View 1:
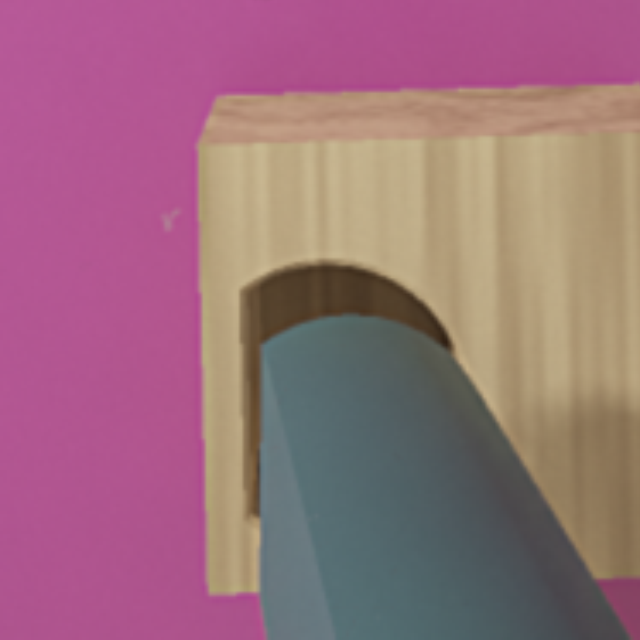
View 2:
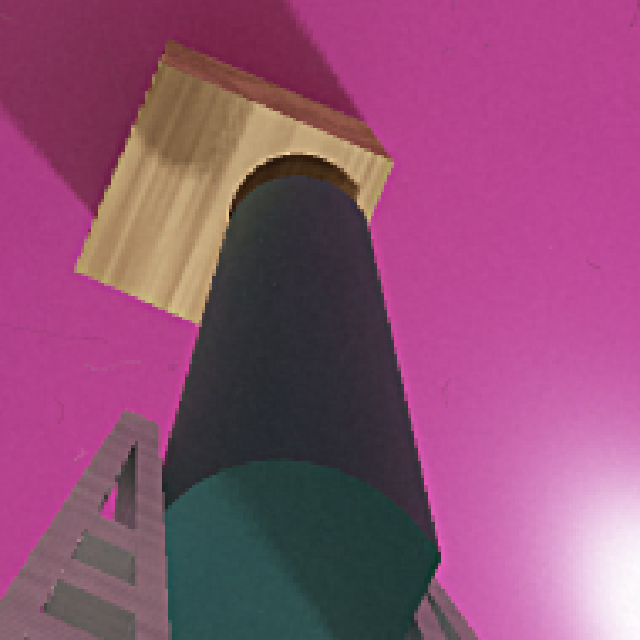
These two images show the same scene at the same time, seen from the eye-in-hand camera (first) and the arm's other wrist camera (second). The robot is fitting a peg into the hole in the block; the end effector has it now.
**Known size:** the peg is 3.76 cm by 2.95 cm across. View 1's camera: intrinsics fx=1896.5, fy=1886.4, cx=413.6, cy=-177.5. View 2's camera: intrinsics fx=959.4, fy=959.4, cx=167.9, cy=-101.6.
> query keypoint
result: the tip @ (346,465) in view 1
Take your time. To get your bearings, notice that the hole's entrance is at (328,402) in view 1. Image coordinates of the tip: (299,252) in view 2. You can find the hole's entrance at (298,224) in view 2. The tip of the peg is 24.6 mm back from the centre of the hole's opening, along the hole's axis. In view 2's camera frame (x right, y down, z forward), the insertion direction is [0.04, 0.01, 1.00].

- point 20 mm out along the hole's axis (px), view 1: (328,451)
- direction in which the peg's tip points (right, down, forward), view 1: [-0.15, 0.00, 0.99]
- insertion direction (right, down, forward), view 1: [-0.04, 0.00, 1.00]
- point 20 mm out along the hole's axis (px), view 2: (305,250)
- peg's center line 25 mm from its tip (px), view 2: (298,289)
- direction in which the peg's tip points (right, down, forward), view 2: [0.14, 0.04, 0.99]
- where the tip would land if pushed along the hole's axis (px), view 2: (291,219)
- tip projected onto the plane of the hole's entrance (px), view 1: (345,404)

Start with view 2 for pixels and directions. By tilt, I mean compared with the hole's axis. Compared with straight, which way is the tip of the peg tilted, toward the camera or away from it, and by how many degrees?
Away from the camera, 3.3°

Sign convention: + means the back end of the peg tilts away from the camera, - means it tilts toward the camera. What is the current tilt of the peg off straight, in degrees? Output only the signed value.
-3.3

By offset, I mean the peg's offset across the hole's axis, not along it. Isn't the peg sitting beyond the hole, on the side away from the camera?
No

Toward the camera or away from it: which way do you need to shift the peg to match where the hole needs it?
Away

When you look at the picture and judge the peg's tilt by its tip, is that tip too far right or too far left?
The tip is too far right.

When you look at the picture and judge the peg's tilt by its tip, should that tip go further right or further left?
The tip should go further left.

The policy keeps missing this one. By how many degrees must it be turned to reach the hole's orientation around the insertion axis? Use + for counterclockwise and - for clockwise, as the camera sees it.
2.3°

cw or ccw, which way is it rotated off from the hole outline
cw

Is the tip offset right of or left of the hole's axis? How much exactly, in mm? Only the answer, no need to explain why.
1.6 mm left

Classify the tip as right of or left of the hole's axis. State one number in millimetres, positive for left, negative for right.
1.6

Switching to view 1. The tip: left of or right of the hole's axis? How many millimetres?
2.3 mm right

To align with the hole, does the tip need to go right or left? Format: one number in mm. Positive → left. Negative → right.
2.3
